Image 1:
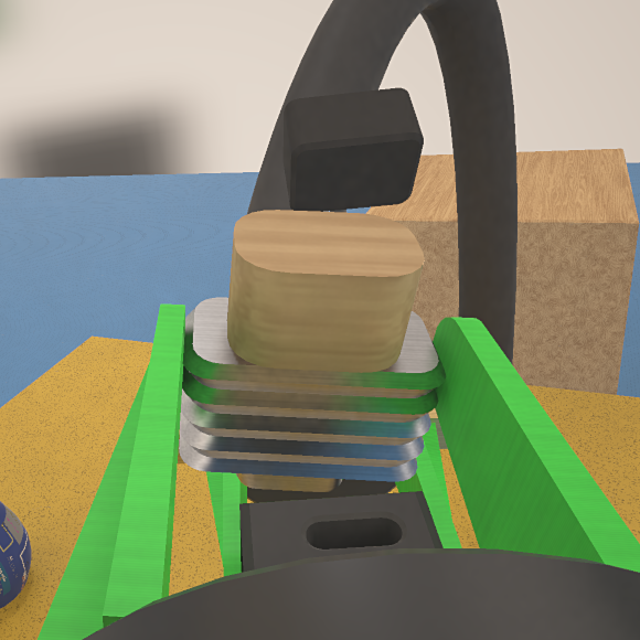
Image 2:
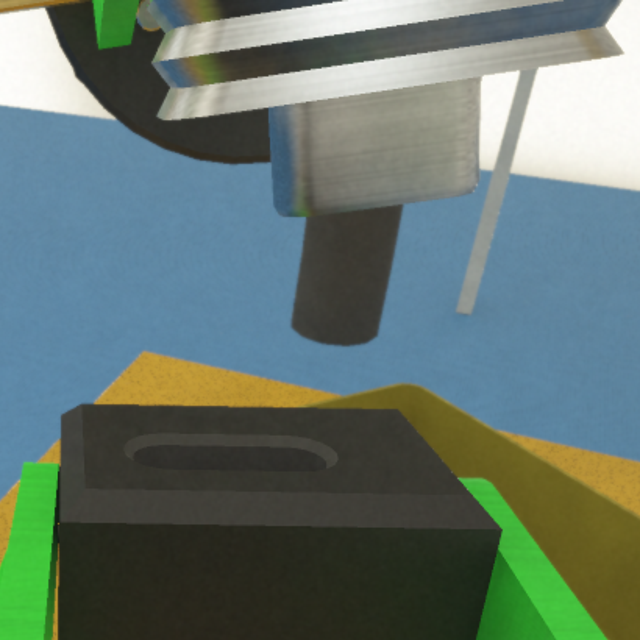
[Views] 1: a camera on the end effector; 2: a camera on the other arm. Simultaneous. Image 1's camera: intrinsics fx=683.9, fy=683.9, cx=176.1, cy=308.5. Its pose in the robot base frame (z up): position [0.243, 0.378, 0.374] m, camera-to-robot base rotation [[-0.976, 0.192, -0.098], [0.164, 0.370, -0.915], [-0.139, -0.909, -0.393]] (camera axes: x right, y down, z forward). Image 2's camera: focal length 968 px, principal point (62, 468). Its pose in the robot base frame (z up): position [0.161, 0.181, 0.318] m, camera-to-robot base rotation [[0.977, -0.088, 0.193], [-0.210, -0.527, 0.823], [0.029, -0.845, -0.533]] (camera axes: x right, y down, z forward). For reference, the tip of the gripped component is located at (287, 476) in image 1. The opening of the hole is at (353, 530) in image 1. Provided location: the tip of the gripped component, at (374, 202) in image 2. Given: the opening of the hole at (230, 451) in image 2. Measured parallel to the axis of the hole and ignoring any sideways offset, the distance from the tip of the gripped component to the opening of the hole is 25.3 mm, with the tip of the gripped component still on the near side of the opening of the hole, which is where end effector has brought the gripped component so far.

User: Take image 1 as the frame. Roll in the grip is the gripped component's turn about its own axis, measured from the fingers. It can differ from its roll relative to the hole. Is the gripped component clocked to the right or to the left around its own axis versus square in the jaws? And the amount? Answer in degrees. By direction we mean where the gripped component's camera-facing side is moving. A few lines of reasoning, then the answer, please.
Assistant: Across its leading end, its midline runs from (237, 473) to (338, 478)
Square in the fingers, that would run from (237, 473) to (338, 478)
So it's rolled about 0°
So: 0°
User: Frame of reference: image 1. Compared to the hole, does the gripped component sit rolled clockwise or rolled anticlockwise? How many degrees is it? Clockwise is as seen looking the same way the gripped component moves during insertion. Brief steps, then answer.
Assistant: Across its leading end, its midline runs from (237, 473) to (338, 478)
Matched to the hole, that would run from (237, 474) to (337, 478)
So it's rolled about 1° clockwise
So: 1° clockwise
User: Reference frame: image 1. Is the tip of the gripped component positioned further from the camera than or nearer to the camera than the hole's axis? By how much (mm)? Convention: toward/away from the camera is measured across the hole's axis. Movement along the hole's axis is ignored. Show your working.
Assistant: Image 1: leading end at (287, 476), hole at (353, 530)
Image 2: leading end at (374, 202), hole at (230, 451)
Let g be the gap along the axis, d the offset away from image 1's camera, and s the offset to the right in image 1
s ≈ -12.9 mm
In image 1 it looks 9.1 mm out along the axis: 0.65 g + 0.76 d + 0.05 s = 9.1
In image 2 it looks 27.1 mm out along the axis: 0.92 g - 0.39 d - 0.03 s = 27.1
Solving: g = 25.3 mm, d = -8.8 mm
So: 8.8 mm nearer
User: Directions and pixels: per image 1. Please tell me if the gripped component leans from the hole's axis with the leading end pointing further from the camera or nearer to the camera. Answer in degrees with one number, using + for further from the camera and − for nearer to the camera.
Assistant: +2
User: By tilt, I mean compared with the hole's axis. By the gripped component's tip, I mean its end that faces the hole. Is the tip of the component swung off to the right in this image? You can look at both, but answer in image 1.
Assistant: No.
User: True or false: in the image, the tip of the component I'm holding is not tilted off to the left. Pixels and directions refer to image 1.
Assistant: False
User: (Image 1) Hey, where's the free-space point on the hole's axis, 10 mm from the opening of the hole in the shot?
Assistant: (353, 498)
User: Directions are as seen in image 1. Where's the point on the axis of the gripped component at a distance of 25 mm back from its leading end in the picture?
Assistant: (303, 377)
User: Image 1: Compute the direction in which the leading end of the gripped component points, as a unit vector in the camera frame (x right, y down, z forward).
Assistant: [-0.02, 0.83, 0.56]
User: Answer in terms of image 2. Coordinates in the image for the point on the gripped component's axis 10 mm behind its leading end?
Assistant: (373, 100)
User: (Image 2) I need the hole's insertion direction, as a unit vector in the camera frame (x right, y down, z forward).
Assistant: [-0.02, 0.91, 0.42]
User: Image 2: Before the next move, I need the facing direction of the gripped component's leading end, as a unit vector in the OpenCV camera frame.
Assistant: [0.14, 0.92, 0.36]
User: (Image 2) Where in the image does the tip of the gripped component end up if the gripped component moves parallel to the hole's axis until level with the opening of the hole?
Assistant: (341, 428)
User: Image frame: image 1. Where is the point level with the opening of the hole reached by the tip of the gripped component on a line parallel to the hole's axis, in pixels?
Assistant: (293, 561)
